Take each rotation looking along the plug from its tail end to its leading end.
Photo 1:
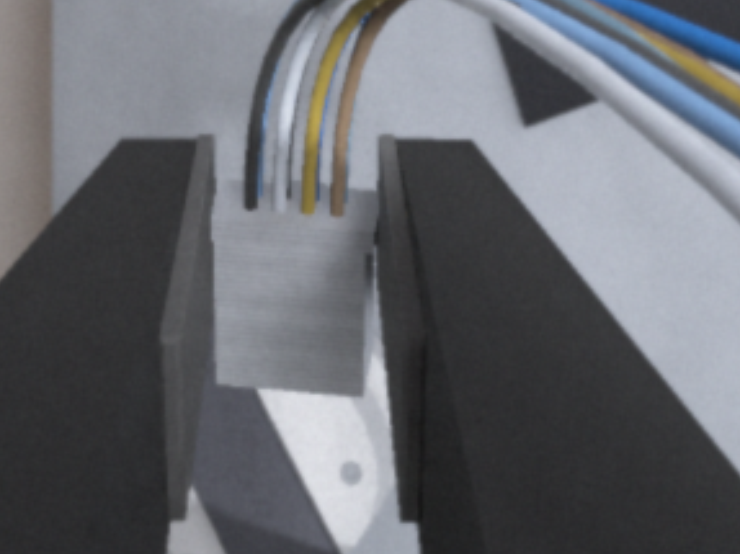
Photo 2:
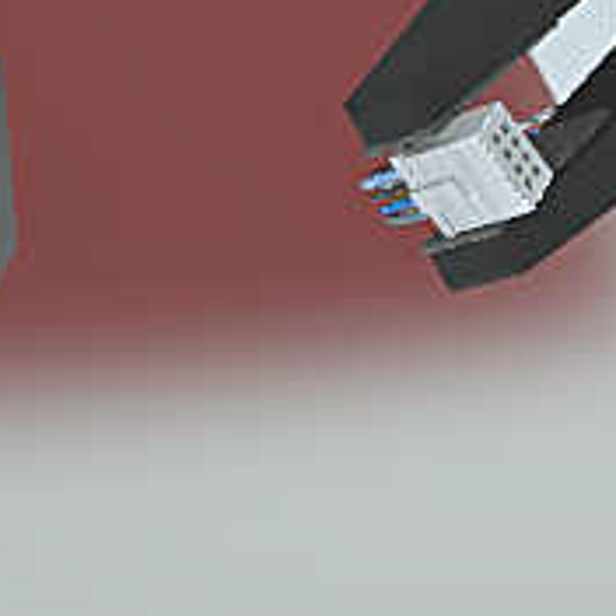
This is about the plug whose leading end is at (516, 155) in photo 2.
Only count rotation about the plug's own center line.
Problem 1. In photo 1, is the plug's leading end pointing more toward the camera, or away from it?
Away
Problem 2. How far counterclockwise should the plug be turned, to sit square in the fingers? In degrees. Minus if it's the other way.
9
